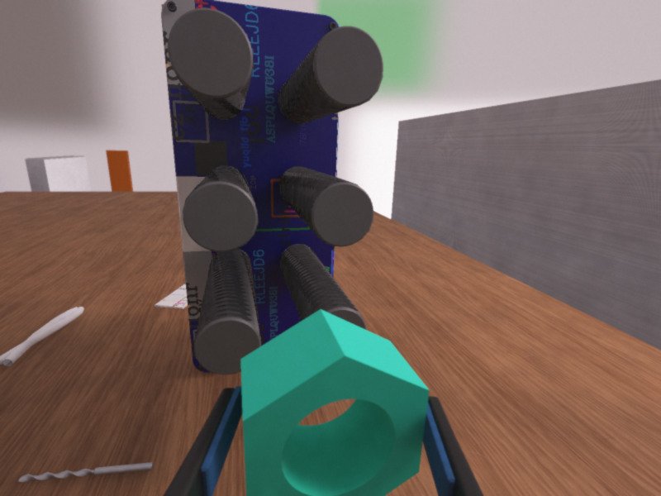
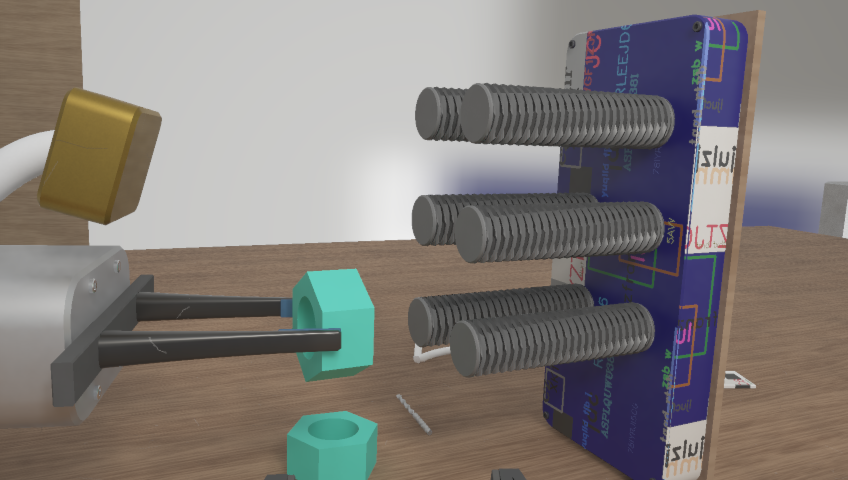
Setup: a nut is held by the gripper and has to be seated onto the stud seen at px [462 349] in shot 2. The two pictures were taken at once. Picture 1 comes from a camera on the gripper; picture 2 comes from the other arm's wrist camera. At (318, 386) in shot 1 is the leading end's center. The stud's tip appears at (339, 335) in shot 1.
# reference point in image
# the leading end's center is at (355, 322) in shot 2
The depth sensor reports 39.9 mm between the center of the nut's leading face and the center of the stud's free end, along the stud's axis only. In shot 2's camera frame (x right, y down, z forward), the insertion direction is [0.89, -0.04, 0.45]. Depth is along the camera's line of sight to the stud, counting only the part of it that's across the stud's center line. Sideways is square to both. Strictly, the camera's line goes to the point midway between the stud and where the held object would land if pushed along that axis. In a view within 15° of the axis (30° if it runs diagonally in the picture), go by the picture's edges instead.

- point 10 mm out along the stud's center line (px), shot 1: (346, 349)
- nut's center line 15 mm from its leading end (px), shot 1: (333, 429)
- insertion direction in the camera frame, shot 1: [-0.26, -0.27, 0.93]
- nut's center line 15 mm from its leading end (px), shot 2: (319, 326)
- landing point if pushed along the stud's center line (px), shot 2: (443, 314)
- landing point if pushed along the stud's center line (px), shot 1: (293, 316)

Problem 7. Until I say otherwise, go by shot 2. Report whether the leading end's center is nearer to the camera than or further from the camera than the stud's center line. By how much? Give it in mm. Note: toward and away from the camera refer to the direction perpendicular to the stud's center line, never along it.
13.5 mm further

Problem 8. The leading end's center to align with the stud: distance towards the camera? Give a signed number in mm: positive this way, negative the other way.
13.5

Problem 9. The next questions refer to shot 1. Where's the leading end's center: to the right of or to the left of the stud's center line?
left

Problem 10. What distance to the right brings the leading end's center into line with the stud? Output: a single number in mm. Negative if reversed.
12.4
